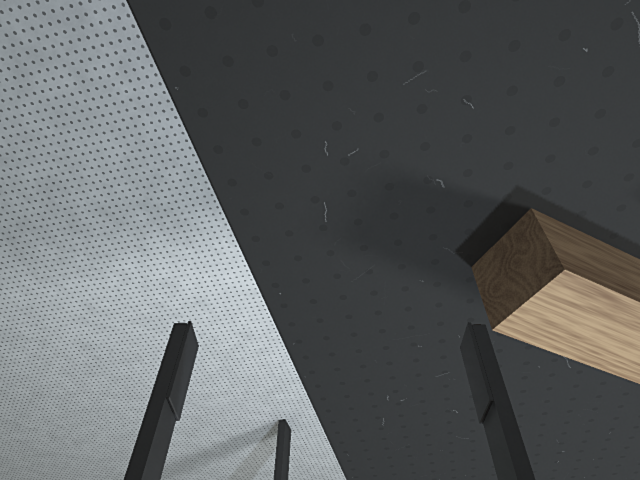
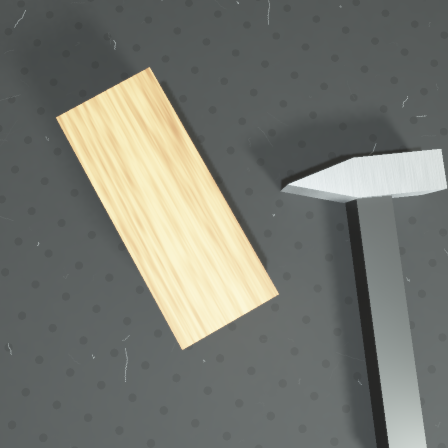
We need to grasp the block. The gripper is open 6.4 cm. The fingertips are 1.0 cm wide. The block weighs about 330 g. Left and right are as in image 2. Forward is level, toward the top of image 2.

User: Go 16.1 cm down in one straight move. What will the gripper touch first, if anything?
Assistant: Nothing
